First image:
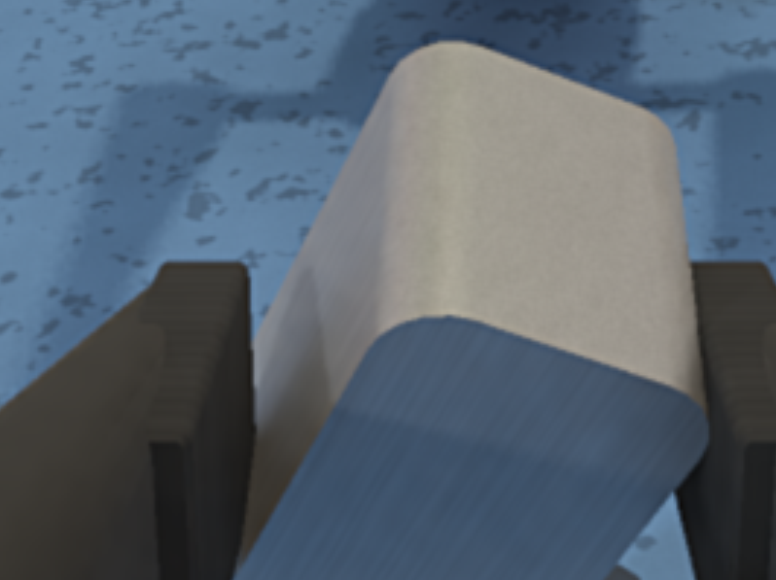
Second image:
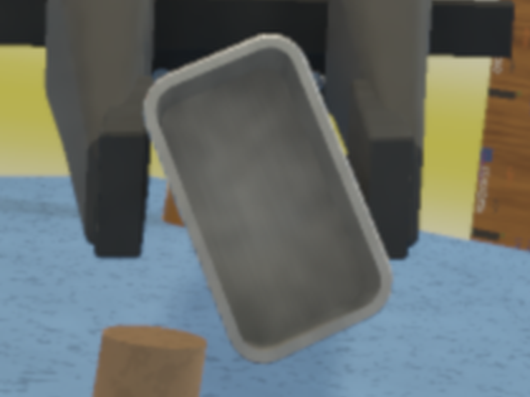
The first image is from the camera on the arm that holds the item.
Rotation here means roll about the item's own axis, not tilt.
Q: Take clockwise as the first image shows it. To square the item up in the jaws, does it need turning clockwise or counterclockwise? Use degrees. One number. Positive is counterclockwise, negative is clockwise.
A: +24
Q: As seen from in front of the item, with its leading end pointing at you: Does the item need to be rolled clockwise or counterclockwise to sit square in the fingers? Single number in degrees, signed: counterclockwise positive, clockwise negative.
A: -24
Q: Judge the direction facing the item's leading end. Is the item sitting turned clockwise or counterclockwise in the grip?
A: Counterclockwise
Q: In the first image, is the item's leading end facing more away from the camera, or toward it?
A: Away
